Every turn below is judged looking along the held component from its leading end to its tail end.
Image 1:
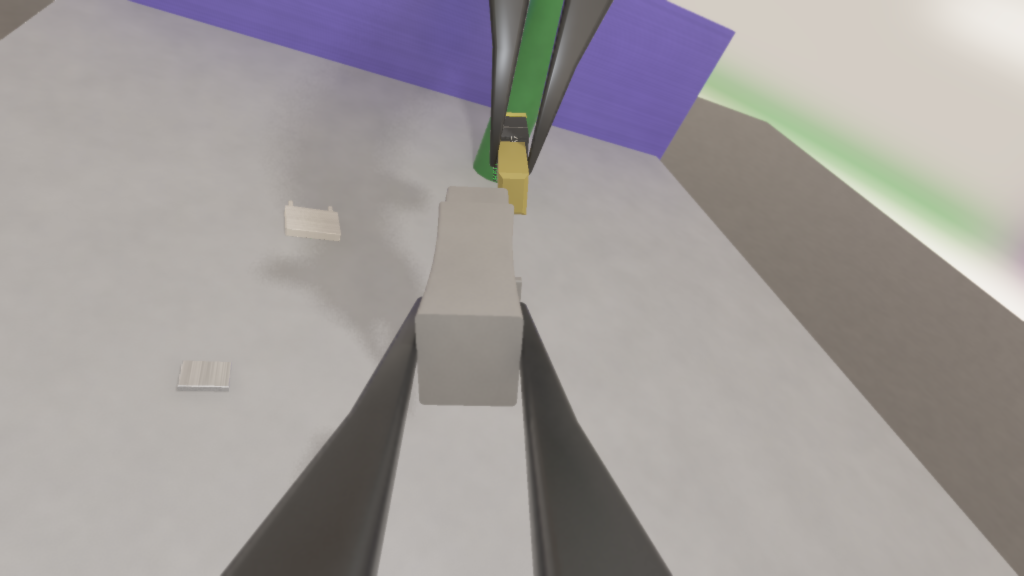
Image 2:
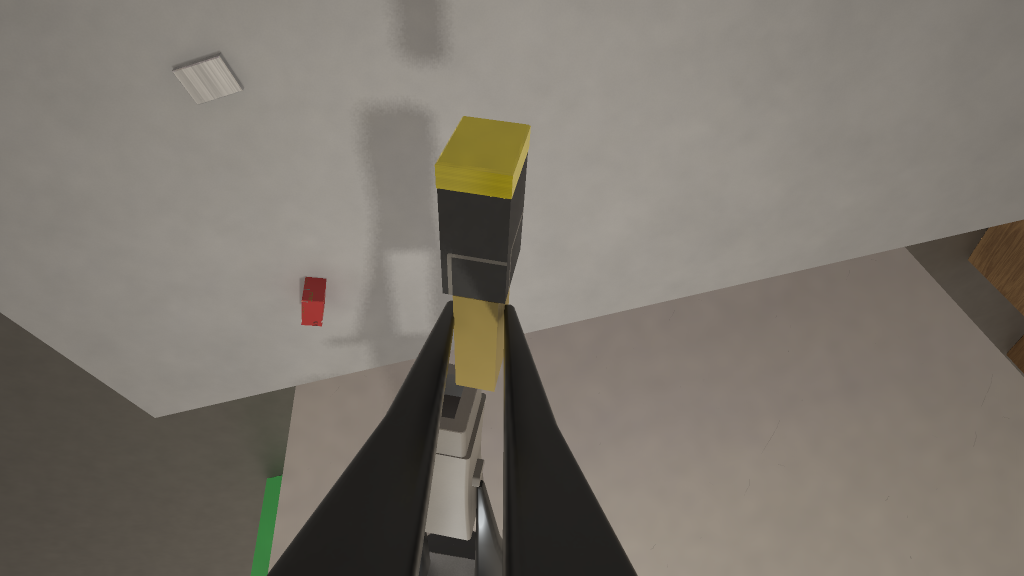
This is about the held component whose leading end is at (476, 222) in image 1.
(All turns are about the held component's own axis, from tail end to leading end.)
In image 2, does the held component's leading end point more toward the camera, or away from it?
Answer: toward
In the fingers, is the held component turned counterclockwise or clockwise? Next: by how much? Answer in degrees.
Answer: clockwise, 2°
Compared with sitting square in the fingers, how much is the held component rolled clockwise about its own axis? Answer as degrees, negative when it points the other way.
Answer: 2
